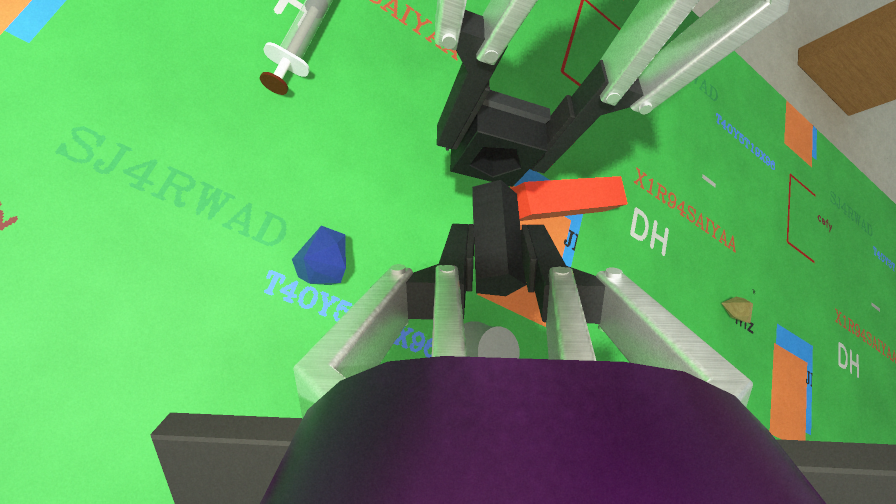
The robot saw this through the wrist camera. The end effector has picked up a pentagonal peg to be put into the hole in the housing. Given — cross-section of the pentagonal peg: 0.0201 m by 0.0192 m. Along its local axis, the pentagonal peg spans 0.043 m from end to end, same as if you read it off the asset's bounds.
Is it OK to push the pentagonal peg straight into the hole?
Not yet. Swing the pentagonal peg's tail end 3° left and 5° to the far side, pivoting on its tip. Twist it 24° clockwise, as seen from its tail end. Move the pentagonal peg 2 mm right and 4 mm to the near side. Then push it straight in.

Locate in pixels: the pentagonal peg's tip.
[492, 194]

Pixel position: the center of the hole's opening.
[496, 162]

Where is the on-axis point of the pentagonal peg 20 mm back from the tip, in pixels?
[494, 234]

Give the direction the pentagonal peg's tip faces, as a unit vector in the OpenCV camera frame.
[0.00, -0.86, 0.50]

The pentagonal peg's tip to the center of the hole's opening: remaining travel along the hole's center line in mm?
14 mm

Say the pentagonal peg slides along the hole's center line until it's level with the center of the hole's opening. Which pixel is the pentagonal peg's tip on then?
[492, 167]
